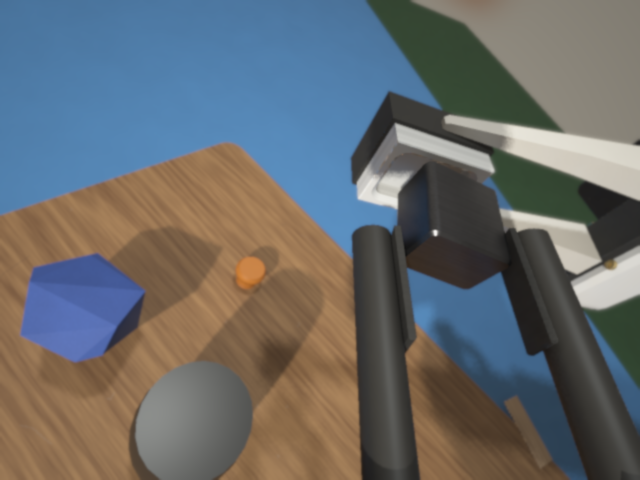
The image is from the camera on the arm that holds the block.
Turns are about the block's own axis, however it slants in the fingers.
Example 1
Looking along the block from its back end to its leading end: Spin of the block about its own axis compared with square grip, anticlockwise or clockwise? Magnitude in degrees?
22.1° clockwise
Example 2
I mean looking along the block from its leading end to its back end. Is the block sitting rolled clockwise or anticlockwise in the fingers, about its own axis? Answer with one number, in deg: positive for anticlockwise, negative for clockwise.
22.1
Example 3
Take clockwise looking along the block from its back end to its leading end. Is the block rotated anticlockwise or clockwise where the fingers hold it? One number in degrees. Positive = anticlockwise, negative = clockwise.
-22.1
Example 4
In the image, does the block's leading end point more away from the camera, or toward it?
away
